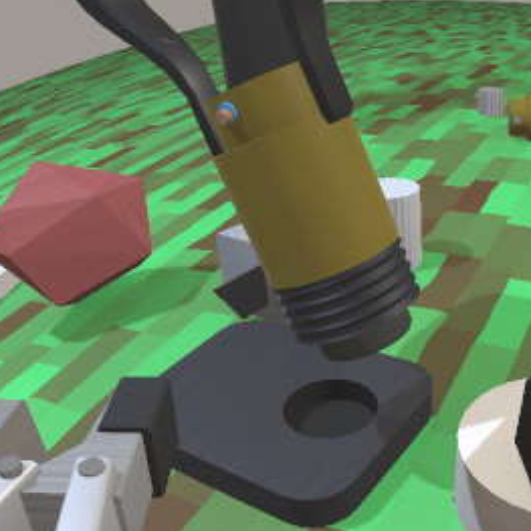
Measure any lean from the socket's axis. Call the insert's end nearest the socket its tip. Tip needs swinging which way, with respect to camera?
Away from the camera.

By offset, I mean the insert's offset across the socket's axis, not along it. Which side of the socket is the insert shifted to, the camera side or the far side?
The camera side, 8.1 mm.

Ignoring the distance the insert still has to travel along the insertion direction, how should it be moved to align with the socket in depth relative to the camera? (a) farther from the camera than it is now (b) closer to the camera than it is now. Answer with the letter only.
a

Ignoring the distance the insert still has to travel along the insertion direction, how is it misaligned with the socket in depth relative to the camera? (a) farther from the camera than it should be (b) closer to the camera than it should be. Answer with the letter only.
b

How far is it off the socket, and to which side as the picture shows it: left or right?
10.5 mm to the right

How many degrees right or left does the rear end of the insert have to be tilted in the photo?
18° right.

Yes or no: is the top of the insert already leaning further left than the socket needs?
yes

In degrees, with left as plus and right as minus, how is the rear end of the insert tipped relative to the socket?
+18°
